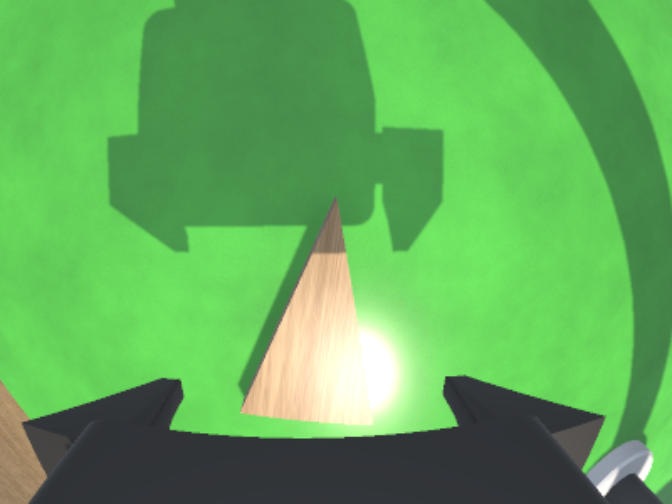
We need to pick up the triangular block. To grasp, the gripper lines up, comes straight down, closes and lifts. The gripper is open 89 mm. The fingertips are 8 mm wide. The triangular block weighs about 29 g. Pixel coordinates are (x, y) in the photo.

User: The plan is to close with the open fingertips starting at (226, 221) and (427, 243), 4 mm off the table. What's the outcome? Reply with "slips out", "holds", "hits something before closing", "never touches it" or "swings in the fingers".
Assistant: holds
